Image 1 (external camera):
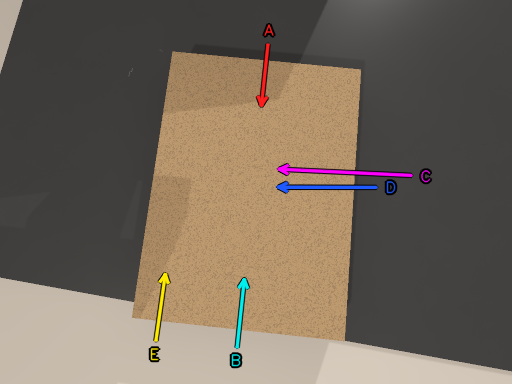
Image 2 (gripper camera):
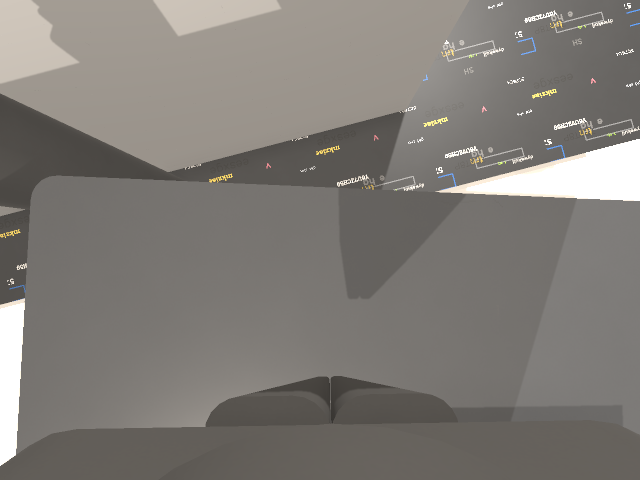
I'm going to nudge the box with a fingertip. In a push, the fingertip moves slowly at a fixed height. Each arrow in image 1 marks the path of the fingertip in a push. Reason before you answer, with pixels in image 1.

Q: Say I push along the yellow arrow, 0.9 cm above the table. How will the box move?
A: Center of mass: [253, 189]
Path: [155, 340] to [165, 274]
Looking along the push, its line passes 5.2 cm left of the center of mass.
Pushing on the left turns it clockwise.
Answer: It slides, and turns clockwise by about 10° (seen from above).
